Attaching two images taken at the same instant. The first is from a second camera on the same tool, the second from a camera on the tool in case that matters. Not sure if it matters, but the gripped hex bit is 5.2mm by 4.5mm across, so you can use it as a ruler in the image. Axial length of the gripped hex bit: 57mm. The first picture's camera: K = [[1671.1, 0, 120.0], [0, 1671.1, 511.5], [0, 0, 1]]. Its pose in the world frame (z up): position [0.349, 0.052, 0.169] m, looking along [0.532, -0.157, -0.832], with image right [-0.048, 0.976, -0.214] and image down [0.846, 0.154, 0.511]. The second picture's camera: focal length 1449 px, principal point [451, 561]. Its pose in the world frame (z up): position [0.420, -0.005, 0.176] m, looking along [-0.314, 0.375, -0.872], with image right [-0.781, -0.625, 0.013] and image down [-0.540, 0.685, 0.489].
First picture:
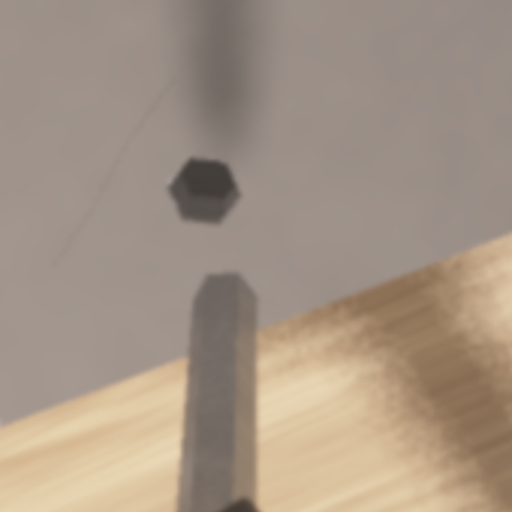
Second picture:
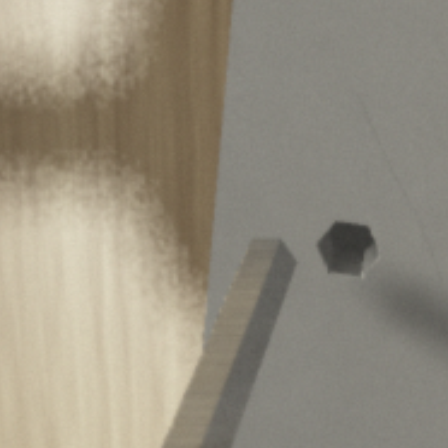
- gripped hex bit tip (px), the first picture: [225, 297]
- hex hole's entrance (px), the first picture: [204, 190]
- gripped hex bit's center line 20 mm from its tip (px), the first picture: [220, 413]
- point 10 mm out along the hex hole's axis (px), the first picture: [193, 231]
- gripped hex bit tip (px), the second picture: [269, 260]
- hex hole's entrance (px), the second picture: [349, 250]
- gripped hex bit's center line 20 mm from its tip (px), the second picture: [228, 365]
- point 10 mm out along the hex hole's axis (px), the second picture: [342, 293]
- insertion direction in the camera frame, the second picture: [0.00, -0.57, 0.82]
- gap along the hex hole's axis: 6.8 mm
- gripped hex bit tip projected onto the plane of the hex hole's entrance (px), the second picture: [277, 231]
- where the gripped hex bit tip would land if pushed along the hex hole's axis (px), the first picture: [231, 267]

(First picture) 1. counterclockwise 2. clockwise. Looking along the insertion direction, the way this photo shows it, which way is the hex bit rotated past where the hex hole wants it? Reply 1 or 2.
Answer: 1

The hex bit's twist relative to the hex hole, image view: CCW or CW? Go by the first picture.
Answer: CCW

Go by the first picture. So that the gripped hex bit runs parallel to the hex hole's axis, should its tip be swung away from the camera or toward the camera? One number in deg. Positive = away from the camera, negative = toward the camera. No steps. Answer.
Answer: 1

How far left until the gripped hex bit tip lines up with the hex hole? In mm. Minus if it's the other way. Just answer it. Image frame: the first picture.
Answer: 3.7

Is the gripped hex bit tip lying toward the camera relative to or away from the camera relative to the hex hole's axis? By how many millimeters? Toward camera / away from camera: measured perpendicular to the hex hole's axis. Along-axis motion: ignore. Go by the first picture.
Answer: 6.0 mm away

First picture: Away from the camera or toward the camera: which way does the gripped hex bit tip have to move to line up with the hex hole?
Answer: toward

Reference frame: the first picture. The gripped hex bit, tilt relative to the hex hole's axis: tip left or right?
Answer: left

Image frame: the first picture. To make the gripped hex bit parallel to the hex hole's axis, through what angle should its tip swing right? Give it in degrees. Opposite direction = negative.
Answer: 4

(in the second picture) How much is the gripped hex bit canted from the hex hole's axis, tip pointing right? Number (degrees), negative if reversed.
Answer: 3

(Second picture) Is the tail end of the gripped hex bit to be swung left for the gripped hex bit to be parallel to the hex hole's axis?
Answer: no
